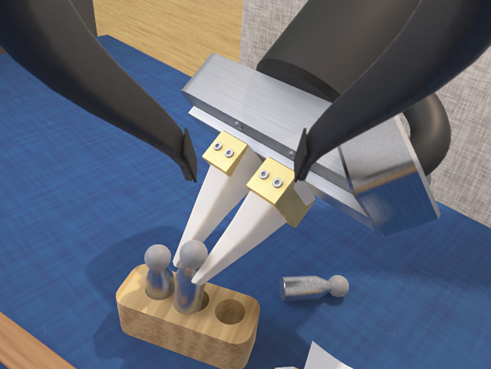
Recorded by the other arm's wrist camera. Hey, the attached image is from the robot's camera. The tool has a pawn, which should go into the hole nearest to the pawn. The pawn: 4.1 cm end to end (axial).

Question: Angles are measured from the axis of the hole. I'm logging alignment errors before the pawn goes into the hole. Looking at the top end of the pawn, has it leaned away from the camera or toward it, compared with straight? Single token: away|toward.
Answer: away
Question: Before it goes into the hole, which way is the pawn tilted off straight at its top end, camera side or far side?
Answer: Far side
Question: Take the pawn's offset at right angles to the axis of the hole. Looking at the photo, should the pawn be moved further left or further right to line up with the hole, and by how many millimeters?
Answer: Further right, 3.5 mm
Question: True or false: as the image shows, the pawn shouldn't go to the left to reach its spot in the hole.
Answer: True
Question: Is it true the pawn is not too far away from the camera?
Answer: Yes
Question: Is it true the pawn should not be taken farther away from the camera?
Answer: No
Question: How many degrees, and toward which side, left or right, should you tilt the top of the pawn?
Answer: 5.1 degrees, left
